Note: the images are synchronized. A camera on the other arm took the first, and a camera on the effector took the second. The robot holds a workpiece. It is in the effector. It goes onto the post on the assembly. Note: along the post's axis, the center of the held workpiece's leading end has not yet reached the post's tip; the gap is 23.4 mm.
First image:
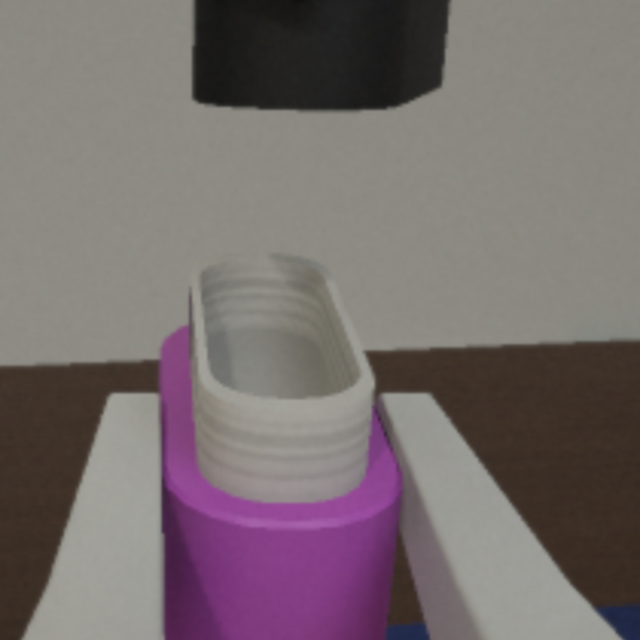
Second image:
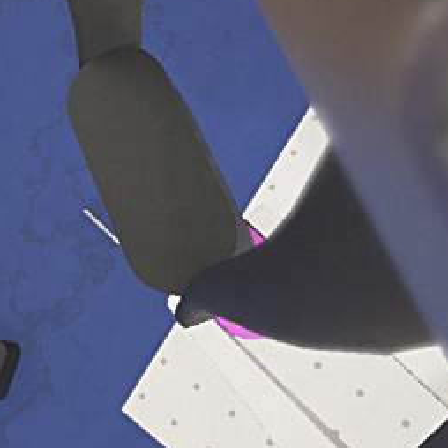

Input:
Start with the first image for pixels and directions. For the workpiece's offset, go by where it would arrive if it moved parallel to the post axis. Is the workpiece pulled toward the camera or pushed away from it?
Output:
pushed

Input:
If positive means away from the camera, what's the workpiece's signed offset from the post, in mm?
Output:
+12.2 mm

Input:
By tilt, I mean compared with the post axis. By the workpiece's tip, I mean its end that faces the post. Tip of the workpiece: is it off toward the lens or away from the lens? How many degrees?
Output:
Toward the lens, 7°

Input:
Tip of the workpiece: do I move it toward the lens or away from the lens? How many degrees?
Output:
Away from the lens, 7°

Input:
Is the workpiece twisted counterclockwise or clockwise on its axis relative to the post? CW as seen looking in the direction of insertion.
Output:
Clockwise

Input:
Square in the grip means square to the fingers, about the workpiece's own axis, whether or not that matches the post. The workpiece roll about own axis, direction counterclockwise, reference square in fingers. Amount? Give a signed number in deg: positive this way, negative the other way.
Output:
2

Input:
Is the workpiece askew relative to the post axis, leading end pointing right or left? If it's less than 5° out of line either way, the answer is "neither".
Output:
neither
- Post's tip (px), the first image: (272, 319)
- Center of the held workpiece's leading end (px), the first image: (329, 93)
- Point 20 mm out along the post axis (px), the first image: (281, 146)
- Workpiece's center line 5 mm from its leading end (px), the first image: (331, 47)
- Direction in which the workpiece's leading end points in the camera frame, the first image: [-0.01, 0.94, 0.35]
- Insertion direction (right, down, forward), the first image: [0.00, 0.89, 0.46]
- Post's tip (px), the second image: (205, 249)
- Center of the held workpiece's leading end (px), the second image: (176, 189)
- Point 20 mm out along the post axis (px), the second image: (194, 246)
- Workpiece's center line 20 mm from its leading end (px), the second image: (150, 167)
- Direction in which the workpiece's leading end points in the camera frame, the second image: [0.33, 0.21, 0.92]
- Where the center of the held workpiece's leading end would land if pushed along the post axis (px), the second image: (191, 201)
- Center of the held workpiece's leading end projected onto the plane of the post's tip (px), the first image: (315, 285)
